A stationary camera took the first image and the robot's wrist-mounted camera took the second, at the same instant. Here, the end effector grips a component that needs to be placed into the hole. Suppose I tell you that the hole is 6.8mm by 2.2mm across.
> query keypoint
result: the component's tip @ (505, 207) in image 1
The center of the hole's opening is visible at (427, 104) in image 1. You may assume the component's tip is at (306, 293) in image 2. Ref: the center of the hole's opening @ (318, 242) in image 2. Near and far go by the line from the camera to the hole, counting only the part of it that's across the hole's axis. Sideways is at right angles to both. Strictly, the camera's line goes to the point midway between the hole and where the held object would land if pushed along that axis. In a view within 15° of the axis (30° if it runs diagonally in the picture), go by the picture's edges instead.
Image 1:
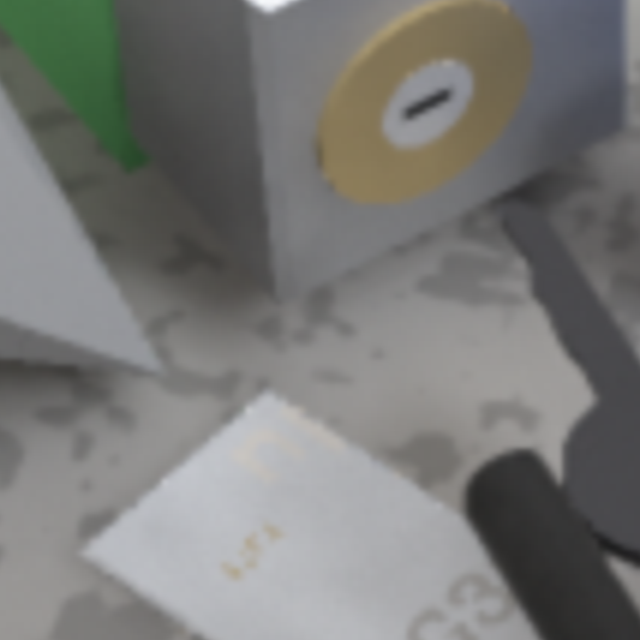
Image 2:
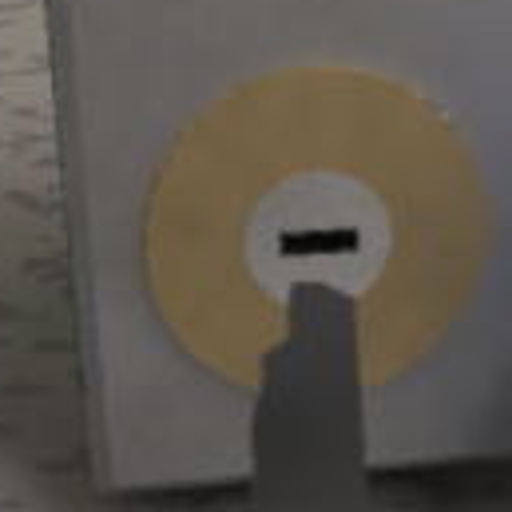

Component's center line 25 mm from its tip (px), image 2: (306, 467)
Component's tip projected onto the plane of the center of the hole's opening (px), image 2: (266, 185)
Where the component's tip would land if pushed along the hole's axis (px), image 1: (394, 87)
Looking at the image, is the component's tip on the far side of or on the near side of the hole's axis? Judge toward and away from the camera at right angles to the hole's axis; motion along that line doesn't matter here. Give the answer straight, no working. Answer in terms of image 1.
Near side
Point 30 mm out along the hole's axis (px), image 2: (386, 400)
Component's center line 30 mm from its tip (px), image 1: (622, 386)
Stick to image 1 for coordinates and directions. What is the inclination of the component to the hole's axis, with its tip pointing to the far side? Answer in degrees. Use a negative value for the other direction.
4
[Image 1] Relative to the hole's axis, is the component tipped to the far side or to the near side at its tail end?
Near side
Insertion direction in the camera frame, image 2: [-0.15, -0.47, 0.87]
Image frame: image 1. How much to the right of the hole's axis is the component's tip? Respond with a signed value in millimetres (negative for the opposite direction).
-1.6
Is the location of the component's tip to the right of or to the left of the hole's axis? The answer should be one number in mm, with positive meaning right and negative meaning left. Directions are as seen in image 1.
-1.6
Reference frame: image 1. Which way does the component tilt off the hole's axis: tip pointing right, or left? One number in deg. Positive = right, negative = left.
7
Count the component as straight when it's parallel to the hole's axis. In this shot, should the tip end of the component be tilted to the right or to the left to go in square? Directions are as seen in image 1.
It should be tilted to the left.
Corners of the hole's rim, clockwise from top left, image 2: (278, 232), (358, 227), (358, 251), (279, 257)
